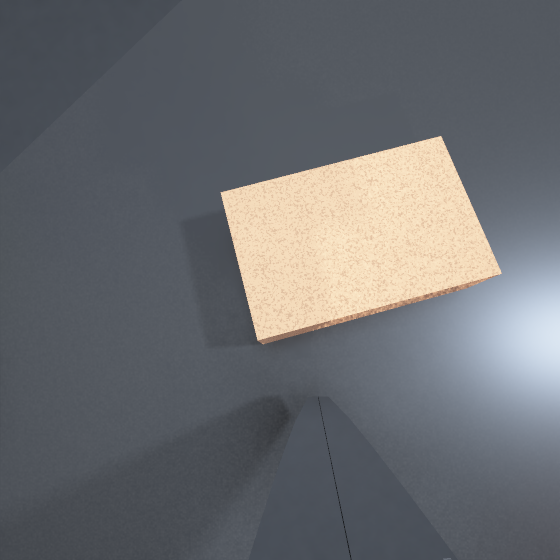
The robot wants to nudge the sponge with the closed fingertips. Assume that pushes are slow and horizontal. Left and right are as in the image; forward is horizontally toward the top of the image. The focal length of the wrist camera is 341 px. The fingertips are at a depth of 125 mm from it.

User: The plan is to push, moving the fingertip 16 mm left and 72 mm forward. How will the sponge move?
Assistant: It slides, and turns clockwise by about 40° (seen from above).
